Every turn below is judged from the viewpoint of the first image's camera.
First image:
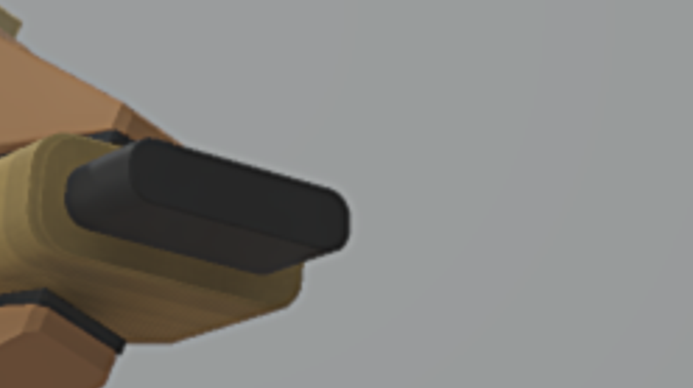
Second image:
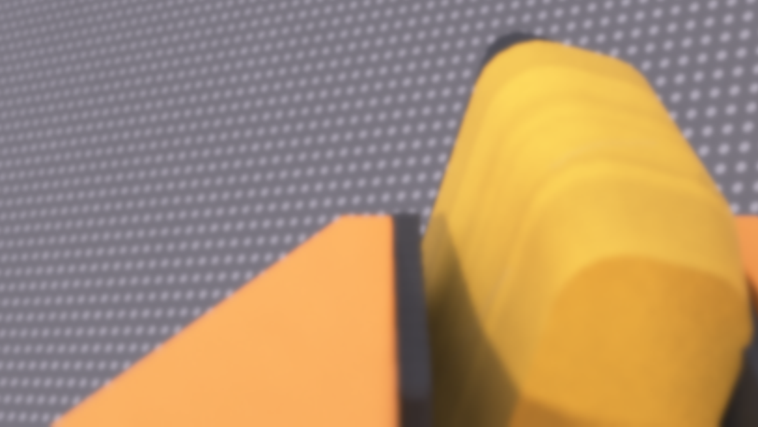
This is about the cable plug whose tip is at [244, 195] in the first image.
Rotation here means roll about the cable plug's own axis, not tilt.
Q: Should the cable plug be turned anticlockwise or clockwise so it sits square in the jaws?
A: Clockwise
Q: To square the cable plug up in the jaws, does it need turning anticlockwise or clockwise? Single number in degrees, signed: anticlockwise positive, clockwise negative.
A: -17
